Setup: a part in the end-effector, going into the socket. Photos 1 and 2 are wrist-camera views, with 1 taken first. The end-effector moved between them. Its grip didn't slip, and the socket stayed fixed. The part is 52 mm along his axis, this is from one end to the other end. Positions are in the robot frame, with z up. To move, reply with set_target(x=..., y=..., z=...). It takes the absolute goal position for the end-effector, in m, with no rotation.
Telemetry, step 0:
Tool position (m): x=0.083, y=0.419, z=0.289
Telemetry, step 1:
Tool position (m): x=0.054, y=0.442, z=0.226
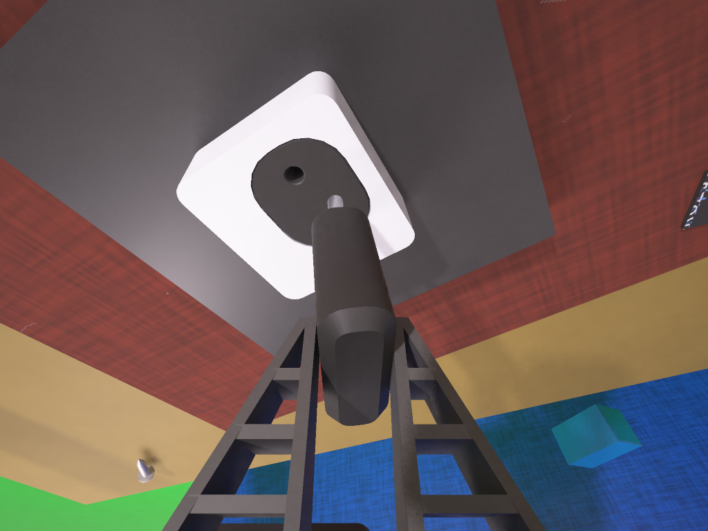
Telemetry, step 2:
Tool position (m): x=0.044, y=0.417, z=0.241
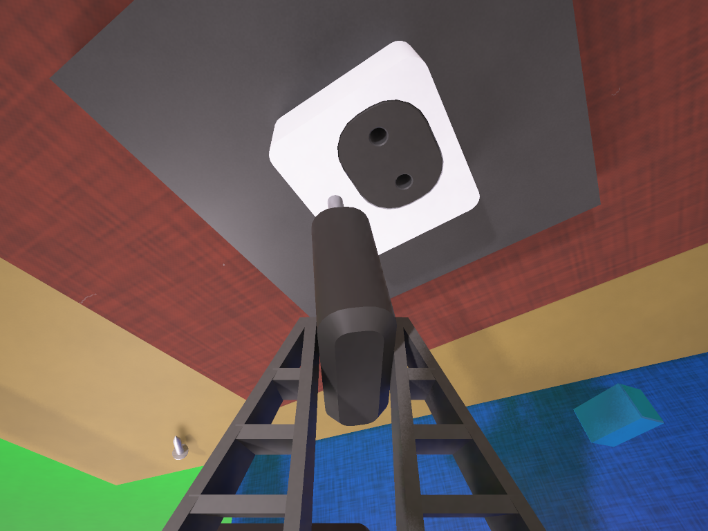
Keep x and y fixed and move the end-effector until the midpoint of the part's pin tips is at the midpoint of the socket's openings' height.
set_target(x=0.044, y=0.417, z=0.217)
